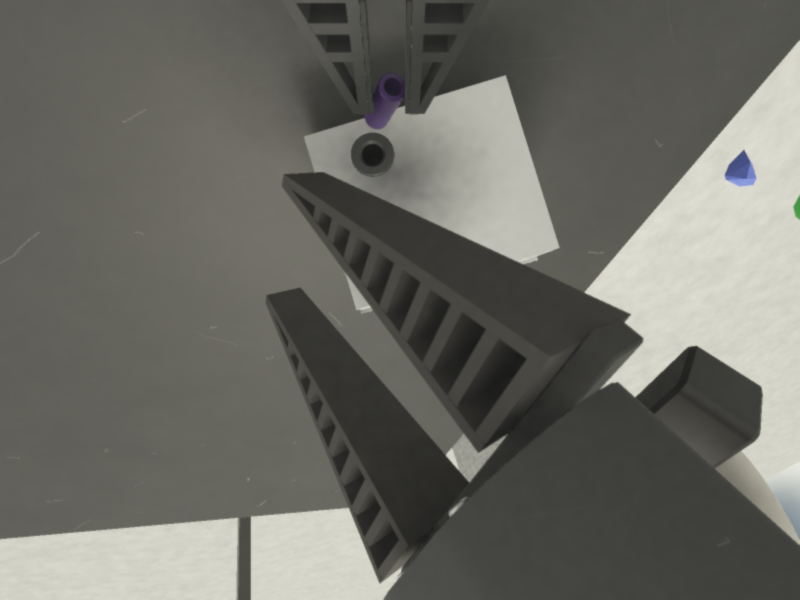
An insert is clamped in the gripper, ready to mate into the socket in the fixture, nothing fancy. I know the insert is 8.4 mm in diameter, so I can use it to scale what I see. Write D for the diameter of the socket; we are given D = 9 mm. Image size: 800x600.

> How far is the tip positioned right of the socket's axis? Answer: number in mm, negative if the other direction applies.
3.5

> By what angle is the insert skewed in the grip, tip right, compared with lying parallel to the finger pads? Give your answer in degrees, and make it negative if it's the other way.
-14.8

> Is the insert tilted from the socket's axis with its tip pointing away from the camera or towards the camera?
away

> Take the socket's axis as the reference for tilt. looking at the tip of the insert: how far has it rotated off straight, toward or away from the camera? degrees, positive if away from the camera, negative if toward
+3.7°

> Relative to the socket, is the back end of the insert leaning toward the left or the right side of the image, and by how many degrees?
Toward the right side, 14.4 degrees

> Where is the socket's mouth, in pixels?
x=372, y=153

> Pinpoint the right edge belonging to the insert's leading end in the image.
x=388, y=116

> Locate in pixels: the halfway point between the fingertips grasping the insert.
x=389, y=106

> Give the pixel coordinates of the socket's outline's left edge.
x=361, y=155

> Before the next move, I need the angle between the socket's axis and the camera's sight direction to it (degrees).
19.1°

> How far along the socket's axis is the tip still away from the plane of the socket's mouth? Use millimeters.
34.8 mm

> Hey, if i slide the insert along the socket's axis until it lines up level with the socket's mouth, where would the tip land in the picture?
x=380, y=152
